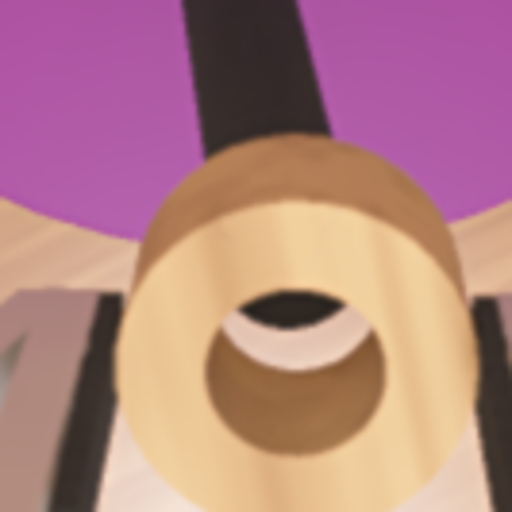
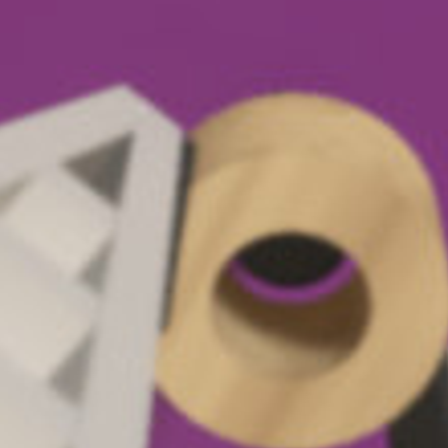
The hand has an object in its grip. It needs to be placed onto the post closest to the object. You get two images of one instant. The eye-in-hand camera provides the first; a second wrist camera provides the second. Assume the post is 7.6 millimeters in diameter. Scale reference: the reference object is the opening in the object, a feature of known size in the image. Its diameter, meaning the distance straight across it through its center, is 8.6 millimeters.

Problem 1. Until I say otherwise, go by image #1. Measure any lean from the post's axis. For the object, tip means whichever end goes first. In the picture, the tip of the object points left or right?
right
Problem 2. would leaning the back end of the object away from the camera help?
yes
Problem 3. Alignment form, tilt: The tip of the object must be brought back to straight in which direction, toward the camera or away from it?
The tip must be brought back 10° toward the camera.
